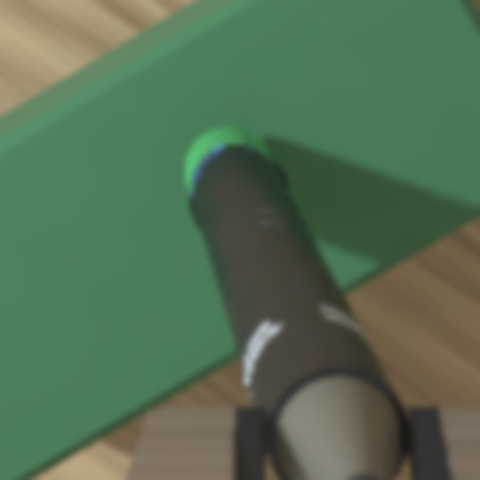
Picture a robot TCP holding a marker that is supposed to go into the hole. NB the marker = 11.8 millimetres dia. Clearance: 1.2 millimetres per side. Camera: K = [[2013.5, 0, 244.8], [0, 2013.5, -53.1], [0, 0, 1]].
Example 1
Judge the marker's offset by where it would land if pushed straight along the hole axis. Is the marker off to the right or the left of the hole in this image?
The left
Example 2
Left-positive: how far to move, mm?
-2 mm
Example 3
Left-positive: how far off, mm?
2 mm
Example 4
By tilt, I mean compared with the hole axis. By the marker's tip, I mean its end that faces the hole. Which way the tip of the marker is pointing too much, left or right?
It points too much to the left.
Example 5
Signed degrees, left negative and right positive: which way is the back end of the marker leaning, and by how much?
+5°
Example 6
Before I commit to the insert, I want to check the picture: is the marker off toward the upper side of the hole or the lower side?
It's off toward the upper side in the picture.
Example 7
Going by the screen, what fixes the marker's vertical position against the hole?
Bring it lower
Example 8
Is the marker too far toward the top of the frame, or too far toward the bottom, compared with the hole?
Too far toward the top
